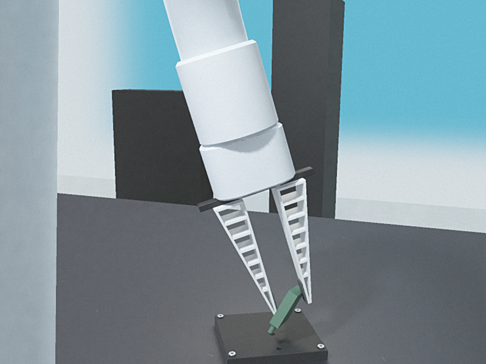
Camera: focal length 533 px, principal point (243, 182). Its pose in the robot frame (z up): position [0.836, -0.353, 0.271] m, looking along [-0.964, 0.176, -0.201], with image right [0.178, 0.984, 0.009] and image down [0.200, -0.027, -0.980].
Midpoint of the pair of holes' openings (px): (275, 341)
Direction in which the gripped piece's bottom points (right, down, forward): [-0.50, 0.86, 0.10]
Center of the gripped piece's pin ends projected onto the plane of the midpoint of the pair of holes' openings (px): (273, 341)
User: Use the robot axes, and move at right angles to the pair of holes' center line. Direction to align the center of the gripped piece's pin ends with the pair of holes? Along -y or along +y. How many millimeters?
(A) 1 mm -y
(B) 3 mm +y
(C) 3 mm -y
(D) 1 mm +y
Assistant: B
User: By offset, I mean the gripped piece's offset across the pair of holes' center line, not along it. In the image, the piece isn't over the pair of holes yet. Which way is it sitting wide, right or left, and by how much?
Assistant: Left, 2 mm
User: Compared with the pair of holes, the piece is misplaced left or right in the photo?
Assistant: Left
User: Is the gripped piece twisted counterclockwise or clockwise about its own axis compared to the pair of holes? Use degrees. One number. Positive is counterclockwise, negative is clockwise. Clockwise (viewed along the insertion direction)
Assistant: -31
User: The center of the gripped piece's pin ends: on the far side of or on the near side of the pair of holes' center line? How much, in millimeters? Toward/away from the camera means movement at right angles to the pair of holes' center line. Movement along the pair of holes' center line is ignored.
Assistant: Near side, 2 mm
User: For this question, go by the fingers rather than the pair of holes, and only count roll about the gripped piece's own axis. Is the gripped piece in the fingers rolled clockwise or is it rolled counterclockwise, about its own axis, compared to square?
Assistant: Clockwise
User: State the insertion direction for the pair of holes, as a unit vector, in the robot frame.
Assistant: [0.00, 0.00, -1.00]
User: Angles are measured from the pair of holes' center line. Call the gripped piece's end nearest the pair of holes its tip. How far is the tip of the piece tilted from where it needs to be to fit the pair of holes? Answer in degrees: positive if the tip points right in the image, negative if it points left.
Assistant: -29°
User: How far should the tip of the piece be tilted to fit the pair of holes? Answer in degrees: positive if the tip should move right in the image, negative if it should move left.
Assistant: +29°
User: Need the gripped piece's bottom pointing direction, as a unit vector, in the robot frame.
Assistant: [-0.01, -0.50, -0.87]
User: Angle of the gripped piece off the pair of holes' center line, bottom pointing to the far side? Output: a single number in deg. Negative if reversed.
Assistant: -7
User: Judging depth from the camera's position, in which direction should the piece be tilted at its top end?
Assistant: Toward the camera's position
